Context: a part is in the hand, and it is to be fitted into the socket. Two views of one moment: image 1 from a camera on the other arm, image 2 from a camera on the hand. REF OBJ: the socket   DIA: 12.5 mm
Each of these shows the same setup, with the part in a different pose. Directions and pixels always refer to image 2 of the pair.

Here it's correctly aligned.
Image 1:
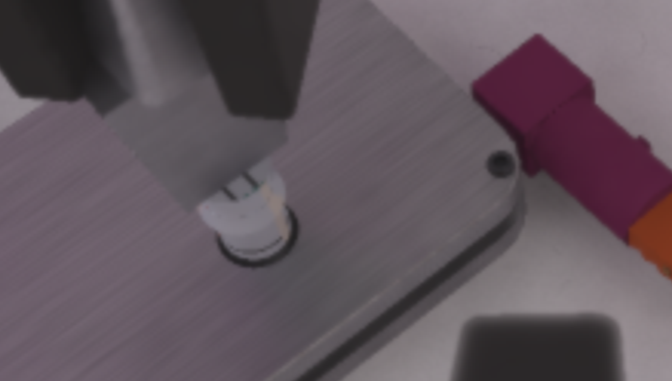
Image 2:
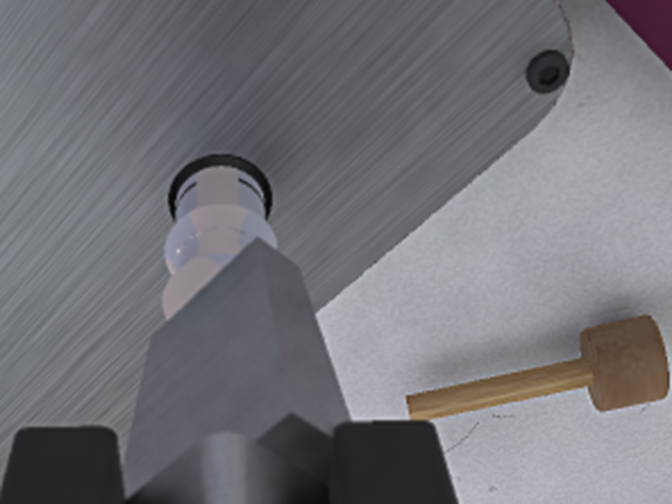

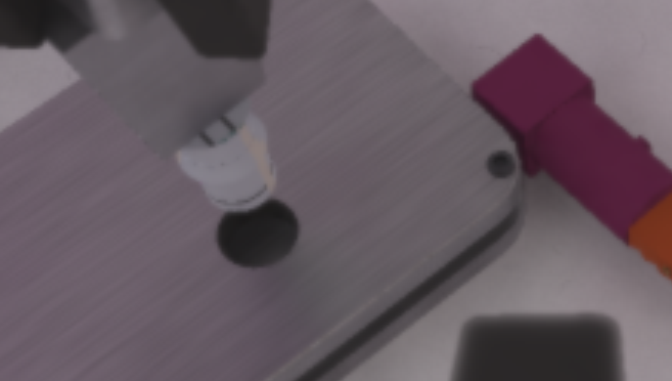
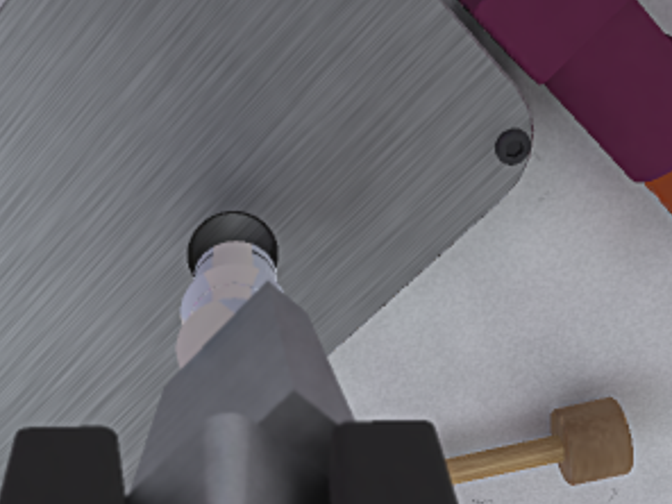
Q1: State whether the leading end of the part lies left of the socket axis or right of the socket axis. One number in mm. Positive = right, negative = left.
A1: 0
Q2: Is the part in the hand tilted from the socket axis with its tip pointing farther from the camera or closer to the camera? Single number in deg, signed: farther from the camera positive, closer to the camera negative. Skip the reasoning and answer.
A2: 0
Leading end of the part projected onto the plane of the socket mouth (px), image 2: [233, 243]

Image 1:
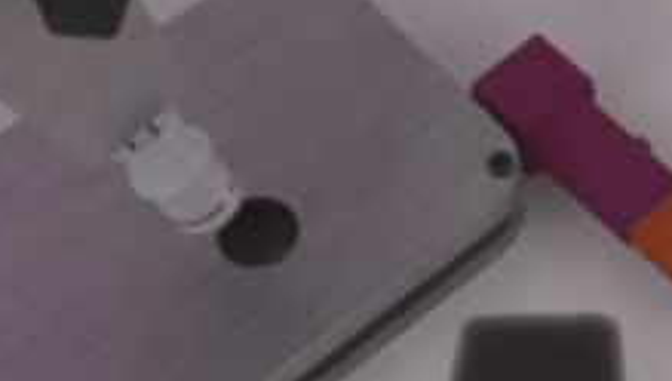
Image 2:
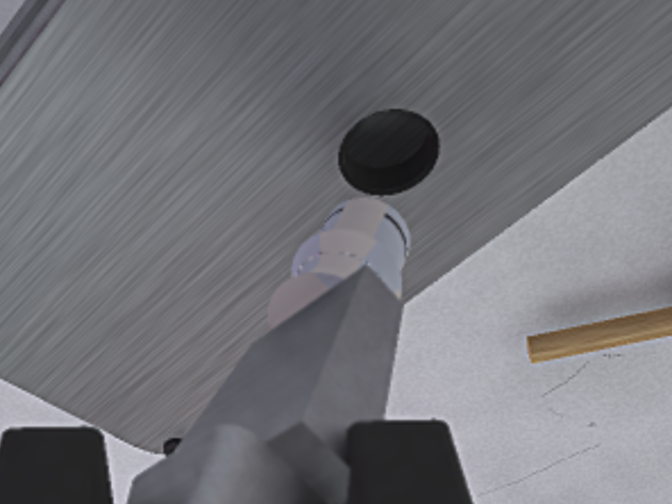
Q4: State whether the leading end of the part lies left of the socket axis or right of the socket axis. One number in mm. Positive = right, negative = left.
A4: -5
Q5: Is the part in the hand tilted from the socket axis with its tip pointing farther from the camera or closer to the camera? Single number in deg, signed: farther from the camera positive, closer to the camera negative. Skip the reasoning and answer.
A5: 13
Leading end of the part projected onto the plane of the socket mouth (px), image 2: [357, 174]
